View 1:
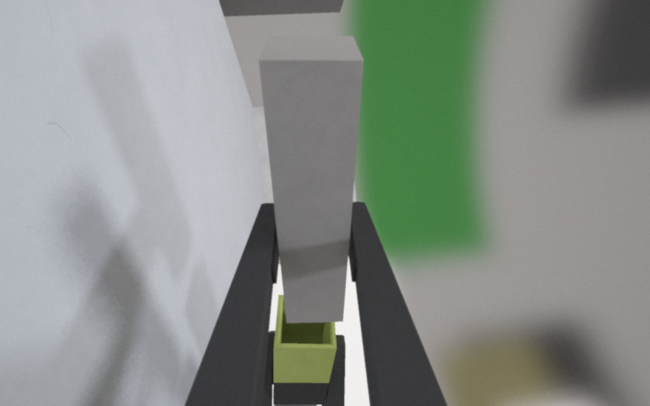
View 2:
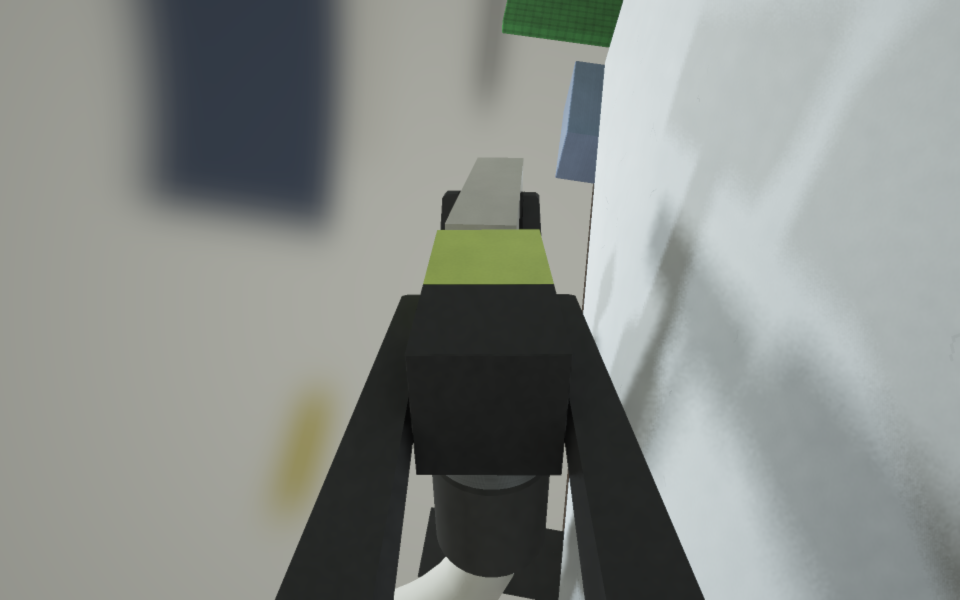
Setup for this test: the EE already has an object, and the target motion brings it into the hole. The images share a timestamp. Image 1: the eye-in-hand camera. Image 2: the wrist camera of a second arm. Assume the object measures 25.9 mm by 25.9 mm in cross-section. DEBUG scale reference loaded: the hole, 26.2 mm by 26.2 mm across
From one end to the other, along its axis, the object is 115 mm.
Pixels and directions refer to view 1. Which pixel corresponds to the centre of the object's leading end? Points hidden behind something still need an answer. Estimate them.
[314, 298]
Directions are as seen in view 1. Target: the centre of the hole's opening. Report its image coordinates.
[305, 319]
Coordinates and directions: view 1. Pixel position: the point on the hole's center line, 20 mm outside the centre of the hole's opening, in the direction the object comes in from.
[308, 297]
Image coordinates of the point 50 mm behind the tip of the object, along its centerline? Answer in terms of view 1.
[313, 221]
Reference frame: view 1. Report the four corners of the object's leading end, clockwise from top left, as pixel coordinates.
[289, 278], [339, 277], [343, 321], [286, 323]
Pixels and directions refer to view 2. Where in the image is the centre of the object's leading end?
[480, 257]
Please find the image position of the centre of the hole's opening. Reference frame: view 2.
[488, 276]
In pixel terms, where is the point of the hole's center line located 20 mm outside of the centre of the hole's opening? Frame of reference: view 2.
[488, 252]
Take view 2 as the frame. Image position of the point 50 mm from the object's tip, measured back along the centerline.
[491, 215]
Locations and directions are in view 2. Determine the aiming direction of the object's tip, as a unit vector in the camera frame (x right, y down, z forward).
[-0.10, 0.46, -0.88]
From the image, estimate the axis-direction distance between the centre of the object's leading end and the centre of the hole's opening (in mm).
24 mm
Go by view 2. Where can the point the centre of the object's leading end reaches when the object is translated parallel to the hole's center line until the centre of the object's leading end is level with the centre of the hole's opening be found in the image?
[479, 287]
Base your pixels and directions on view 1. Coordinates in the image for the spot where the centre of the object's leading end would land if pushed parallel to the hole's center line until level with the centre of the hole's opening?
[311, 326]
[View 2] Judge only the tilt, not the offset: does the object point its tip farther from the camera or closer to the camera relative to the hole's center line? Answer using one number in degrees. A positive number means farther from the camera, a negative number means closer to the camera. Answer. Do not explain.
0
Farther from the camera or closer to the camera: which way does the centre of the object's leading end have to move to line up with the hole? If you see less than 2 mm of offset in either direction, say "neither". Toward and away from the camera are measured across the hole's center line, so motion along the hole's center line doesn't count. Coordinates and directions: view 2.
closer
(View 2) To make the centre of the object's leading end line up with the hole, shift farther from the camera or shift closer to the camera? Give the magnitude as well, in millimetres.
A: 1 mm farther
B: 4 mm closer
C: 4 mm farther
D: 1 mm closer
B
